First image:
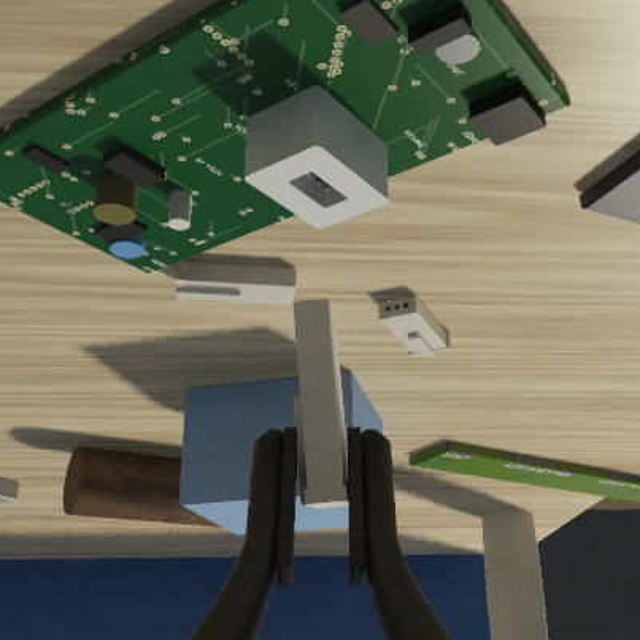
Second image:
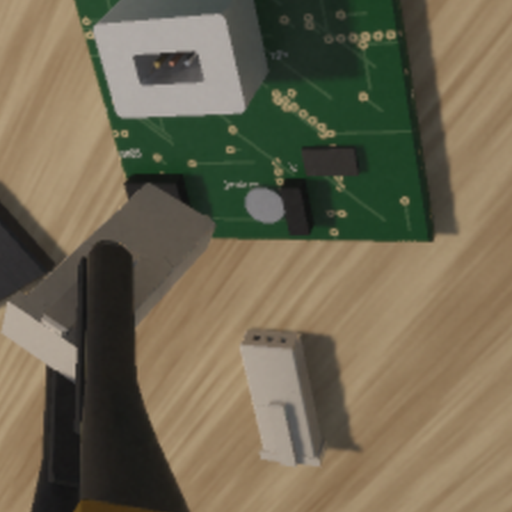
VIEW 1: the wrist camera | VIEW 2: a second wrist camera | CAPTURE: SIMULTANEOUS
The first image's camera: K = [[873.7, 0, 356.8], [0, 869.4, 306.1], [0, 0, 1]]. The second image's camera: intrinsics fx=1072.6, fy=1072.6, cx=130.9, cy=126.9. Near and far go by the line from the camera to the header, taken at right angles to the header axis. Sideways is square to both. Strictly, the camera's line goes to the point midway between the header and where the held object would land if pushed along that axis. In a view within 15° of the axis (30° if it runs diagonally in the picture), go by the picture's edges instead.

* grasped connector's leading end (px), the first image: (314, 309)
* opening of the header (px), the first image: (318, 190)
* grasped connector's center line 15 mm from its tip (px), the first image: (323, 410)
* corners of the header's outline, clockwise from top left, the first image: (287, 181), (311, 171), (348, 199), (325, 208)
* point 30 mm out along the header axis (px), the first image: (319, 350)
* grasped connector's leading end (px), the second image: (177, 214)
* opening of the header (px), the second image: (168, 68)
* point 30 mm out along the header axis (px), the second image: (85, 172)
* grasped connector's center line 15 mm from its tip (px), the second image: (113, 280)
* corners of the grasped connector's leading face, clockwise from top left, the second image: (148, 180), (217, 222), (207, 249), (139, 207)
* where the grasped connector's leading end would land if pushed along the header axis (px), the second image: (245, 108)
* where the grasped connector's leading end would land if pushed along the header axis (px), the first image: (313, 146)

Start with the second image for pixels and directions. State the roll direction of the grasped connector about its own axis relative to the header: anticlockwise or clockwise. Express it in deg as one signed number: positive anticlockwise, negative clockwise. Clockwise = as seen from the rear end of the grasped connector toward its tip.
-30

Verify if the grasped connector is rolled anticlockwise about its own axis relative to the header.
no

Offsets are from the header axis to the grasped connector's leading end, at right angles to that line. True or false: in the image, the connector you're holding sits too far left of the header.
False

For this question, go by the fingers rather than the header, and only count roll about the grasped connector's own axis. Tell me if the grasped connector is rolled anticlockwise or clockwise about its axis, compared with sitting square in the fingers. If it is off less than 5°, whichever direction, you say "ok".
anticlockwise

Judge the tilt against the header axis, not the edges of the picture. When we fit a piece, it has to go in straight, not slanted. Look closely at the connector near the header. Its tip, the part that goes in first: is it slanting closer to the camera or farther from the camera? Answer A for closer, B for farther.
A

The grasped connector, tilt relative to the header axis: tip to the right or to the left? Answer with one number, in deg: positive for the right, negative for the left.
8

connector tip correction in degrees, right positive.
-8

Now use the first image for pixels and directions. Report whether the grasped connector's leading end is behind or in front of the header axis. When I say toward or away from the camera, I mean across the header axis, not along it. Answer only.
in front
